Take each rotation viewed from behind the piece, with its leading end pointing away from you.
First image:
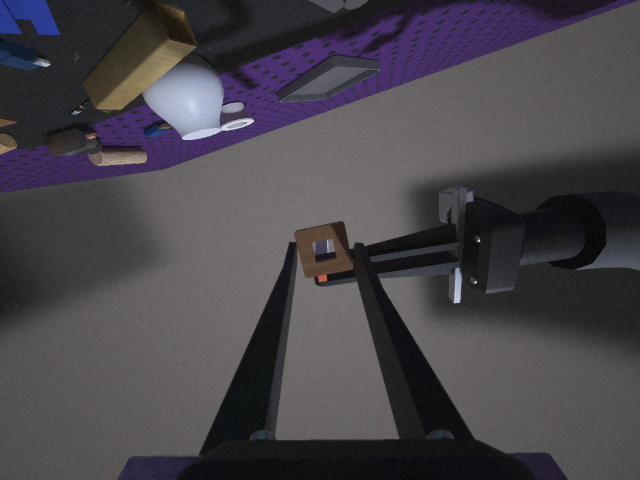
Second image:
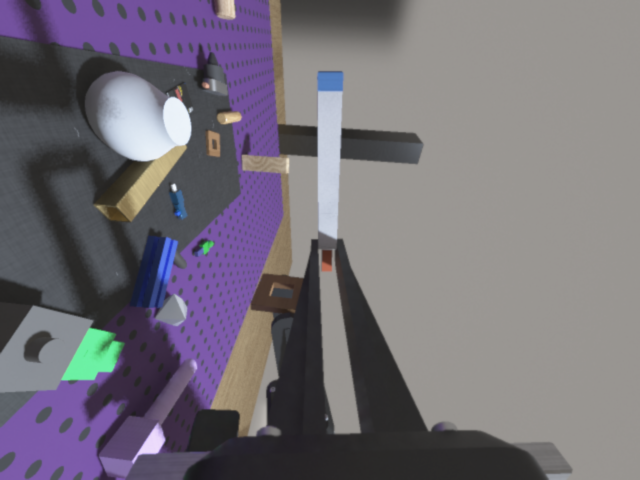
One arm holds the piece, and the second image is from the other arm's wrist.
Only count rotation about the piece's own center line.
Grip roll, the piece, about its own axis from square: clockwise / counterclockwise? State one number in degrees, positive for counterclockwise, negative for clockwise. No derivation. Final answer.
14
